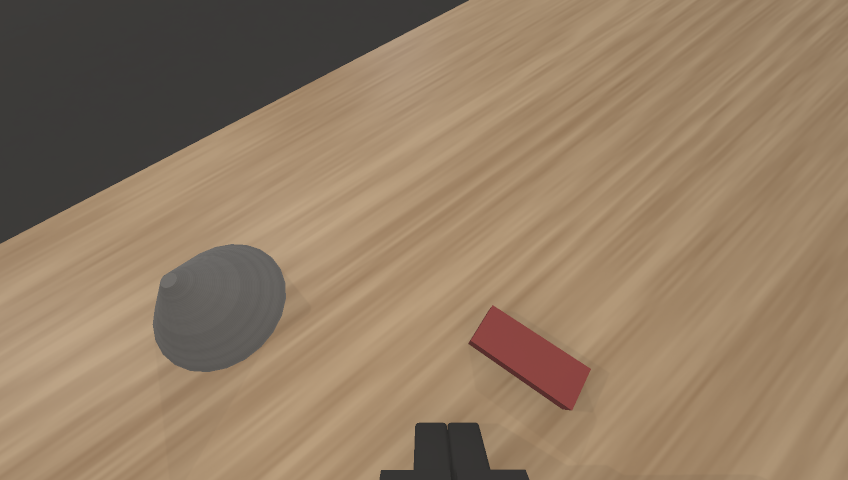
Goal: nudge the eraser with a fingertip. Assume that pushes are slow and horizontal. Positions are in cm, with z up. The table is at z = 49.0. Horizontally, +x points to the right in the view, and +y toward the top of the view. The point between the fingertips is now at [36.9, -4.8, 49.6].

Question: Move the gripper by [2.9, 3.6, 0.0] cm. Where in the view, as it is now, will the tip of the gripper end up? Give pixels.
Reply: [504, 347]

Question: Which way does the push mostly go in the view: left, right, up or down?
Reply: up

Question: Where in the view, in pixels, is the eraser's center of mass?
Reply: [526, 355]

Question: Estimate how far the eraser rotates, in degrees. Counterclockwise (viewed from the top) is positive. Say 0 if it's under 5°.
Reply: -26
